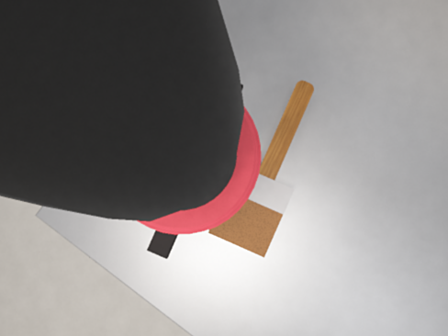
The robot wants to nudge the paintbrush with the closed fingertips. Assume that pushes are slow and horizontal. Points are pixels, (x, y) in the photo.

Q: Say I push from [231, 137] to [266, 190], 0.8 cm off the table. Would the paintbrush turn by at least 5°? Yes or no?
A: No

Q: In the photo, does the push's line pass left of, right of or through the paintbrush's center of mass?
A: Through it

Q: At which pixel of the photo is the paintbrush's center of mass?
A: [263, 183]
